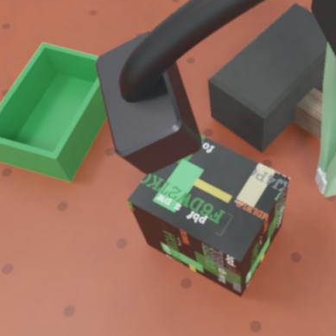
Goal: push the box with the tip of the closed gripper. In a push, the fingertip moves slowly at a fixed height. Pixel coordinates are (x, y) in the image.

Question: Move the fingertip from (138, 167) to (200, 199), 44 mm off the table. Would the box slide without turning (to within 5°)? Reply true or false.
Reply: true
